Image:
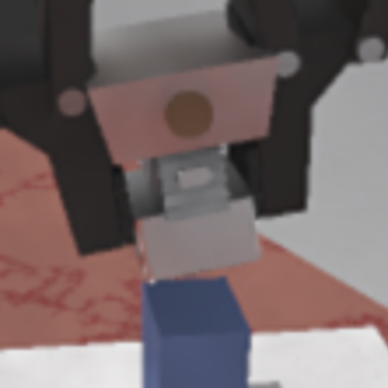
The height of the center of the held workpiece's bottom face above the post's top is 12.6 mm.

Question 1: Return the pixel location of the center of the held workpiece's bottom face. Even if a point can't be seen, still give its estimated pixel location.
(191, 244)
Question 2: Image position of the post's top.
(194, 305)
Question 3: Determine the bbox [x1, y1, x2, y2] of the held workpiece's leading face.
[127, 209, 262, 284]
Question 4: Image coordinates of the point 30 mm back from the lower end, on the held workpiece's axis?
(168, 93)
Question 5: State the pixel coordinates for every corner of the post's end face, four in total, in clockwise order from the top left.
(142, 280), (226, 276), (252, 331), (160, 337)
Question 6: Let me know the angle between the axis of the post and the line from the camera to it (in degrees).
62°
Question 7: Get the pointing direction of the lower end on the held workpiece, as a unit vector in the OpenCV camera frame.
[0.08, 0.88, 0.47]
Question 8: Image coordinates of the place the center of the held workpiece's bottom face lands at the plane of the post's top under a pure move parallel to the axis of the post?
(188, 303)
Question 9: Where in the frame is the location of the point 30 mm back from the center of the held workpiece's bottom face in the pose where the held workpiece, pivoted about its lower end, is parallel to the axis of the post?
(198, 93)
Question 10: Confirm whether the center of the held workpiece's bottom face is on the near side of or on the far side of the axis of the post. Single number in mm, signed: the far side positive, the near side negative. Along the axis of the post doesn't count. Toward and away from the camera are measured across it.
0.7
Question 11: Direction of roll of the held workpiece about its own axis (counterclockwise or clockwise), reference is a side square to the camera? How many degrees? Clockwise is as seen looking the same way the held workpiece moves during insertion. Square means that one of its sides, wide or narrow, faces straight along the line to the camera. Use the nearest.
Counterclockwise, 7°
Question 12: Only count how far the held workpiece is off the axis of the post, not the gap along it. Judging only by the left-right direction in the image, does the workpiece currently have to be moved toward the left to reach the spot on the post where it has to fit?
No
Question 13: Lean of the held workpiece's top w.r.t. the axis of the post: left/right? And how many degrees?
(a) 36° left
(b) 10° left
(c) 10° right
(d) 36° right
b
